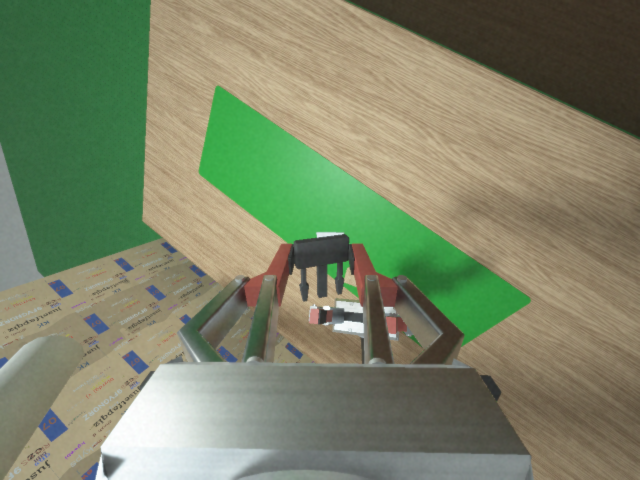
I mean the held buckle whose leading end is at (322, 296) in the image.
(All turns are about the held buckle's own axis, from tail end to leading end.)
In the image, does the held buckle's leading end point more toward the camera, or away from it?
away
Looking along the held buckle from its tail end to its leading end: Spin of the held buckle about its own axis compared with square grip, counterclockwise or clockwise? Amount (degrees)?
counterclockwise, 18 degrees
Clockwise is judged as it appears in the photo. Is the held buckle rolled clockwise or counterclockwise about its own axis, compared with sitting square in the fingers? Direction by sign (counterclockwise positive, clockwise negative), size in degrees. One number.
18
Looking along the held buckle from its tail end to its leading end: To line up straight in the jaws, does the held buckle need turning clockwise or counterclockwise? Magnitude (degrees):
clockwise, 18 degrees
